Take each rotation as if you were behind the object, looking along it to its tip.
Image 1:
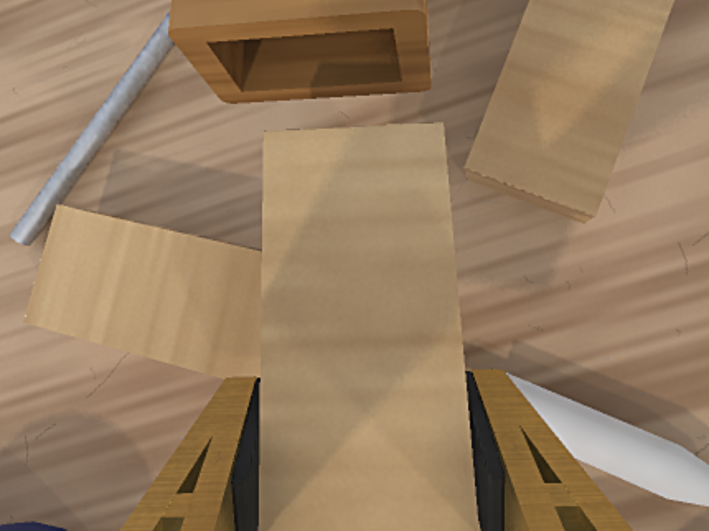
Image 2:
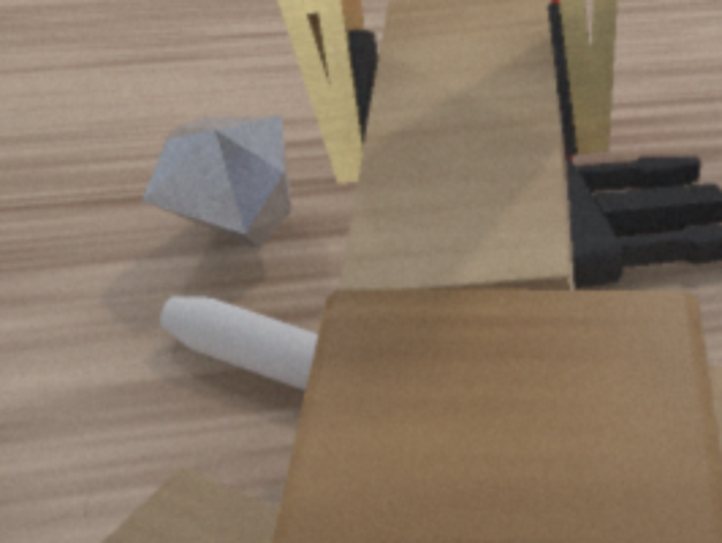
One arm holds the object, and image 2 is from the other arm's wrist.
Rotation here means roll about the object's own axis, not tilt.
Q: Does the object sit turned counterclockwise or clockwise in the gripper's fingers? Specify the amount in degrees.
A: 2° counterclockwise
